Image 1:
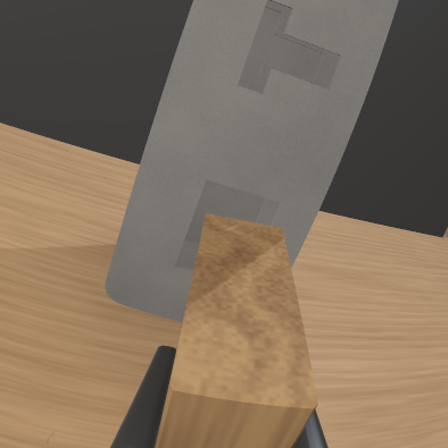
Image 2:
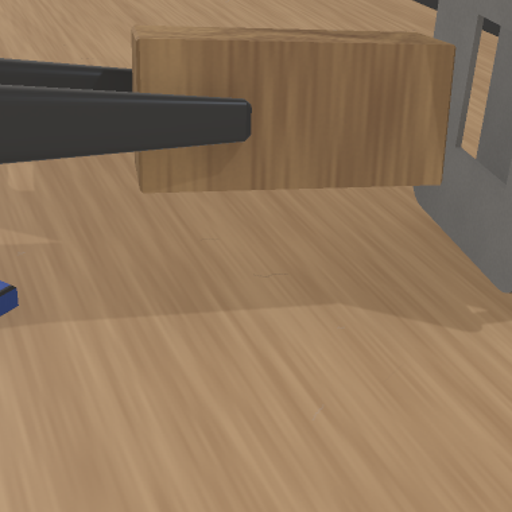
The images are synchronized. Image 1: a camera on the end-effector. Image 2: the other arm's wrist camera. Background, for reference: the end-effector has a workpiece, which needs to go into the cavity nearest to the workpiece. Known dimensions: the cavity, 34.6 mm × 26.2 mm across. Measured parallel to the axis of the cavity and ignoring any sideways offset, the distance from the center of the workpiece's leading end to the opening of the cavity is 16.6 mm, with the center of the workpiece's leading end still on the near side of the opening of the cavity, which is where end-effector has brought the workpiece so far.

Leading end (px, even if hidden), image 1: x=232, y=264
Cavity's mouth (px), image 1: x=226, y=236
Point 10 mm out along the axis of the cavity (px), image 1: x=227, y=251
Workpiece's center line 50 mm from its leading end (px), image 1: x=227, y=387
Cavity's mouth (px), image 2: x=491, y=100
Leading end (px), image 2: x=430, y=106
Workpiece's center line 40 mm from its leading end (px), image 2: x=259, y=106
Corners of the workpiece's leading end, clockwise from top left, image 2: x=419, y=35, x=456, y=47, x=442, y=181, x=409, y=157
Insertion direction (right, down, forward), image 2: [0.94, -0.07, 0.32]
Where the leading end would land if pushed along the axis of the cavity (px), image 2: x=494, y=105
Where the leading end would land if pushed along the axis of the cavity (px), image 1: x=230, y=239

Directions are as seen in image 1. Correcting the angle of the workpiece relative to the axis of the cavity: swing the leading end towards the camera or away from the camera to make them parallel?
Towards

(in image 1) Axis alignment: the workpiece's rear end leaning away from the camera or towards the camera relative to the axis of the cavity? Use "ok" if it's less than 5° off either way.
ok

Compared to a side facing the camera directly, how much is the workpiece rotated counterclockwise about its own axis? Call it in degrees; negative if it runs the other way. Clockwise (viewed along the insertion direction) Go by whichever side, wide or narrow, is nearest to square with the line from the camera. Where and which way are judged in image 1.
-10

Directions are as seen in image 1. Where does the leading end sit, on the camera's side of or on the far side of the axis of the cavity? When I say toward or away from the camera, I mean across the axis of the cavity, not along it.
Far side

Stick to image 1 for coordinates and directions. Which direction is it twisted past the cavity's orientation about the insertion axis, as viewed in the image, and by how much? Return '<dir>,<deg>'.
counterclockwise,8

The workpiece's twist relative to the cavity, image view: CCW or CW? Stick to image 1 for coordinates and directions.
CCW

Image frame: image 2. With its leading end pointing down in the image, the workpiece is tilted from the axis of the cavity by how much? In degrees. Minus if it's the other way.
1

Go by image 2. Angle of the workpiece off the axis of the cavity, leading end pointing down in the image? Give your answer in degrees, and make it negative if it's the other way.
1
